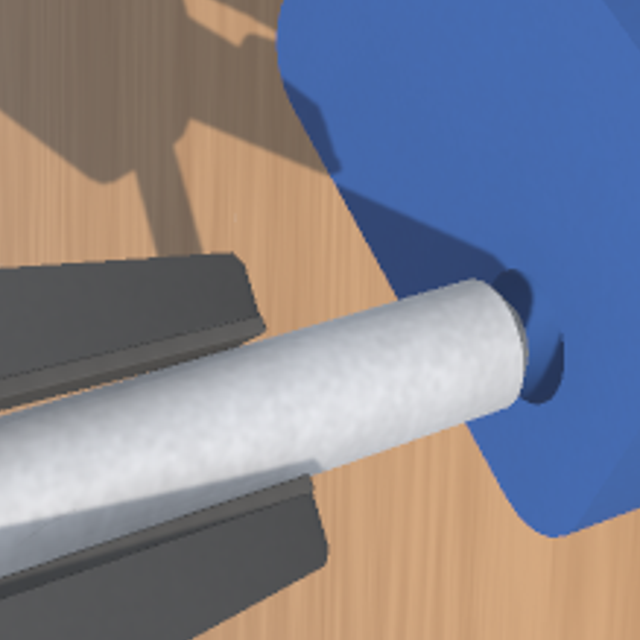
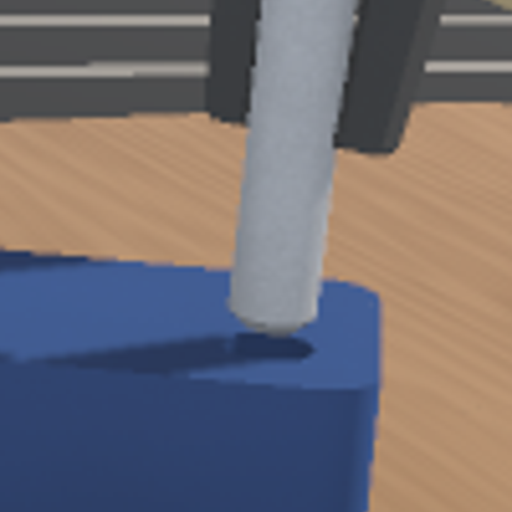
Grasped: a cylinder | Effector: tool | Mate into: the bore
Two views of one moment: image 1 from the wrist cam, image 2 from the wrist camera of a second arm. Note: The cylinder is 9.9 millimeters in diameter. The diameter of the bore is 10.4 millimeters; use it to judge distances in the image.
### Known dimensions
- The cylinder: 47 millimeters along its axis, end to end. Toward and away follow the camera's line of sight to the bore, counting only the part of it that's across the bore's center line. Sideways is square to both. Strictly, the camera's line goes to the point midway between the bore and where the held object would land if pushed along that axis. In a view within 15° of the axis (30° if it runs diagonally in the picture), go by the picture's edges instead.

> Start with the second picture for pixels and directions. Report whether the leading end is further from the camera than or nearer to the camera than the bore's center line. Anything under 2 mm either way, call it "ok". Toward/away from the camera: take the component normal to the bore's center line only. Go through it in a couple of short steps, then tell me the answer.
The second picture: leading end at x=270, y=325, bore at x=267, y=346
The first picture: leading end at x=503, y=338, bore at x=524, y=336
Let g be the gap along the axis, d the offset away from the second picture's camera, and s the offset to the right in the second picture
s ≈ 0.1 mm
In the second picture it looks 2.4 mm out along the axis: 0.95 g + 0.31 d = 2.4
In the first picture it looks 1.6 mm out along the axis: 0.84 g - 0.48 d - 0.26 s = 1.6
Solving: g = 2.3 mm, d = 0.7 mm
Final answer: ok
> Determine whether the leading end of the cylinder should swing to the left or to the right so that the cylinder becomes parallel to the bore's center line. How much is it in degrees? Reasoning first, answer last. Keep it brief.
Leading end at x=270, y=325
30 mm back along its center line: x=301, y=59
If it were straight, that would be at x=293, y=58
The difference has a component of 7.9 px to the right
At about 9.3 px/mm, that's 7.9 / 9.3 = 0.8 mm
Its back end leans asin(0.8 / 30) = 2° that way, so its leading end points to the left
Final answer: Right, 2°
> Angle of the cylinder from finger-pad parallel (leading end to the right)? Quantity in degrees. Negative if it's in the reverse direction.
0
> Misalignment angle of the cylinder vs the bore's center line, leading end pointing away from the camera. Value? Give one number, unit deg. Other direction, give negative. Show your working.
If it were straight, the cylinder would be seen about 72° from end-on
It's seen about 72° from end-on
Its back end leans 72 - 72 = 0°
Final answer: 0
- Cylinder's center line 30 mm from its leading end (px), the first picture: x=139, y=454
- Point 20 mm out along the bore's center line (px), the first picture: x=296, y=400
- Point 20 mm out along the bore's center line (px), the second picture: x=283, y=171
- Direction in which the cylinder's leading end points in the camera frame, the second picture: [-0.11, 0.90, 0.42]
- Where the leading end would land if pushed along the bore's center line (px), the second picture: x=268, y=344
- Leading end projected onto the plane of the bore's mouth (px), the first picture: x=527, y=331
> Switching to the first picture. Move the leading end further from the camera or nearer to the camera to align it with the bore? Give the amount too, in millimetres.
Further, 0.7 mm
